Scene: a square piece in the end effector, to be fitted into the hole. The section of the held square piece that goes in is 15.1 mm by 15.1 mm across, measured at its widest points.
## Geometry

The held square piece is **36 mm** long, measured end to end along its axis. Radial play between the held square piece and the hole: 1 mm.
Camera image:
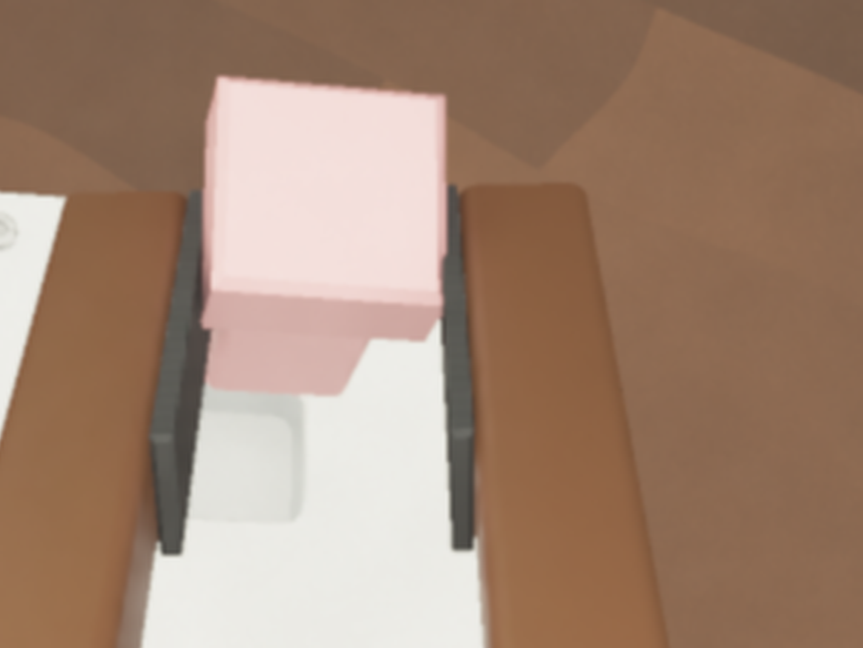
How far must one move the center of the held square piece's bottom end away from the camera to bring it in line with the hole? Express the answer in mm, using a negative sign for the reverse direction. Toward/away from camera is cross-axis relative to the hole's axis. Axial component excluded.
-1.9
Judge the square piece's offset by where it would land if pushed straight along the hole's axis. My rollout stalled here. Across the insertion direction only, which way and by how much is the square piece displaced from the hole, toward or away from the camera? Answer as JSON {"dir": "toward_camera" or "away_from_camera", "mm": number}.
{"dir": "away_from_camera", "mm": 1.9}
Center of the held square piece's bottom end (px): [277, 325]
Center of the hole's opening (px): [234, 450]
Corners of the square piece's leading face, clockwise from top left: [208, 254], [348, 265], [347, 398], [203, 389]
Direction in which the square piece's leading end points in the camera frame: [-0.17, 0.40, 0.90]
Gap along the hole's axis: 37.1 mm
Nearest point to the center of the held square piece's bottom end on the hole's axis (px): [278, 344]
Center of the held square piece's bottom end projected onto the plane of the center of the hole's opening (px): [233, 434]
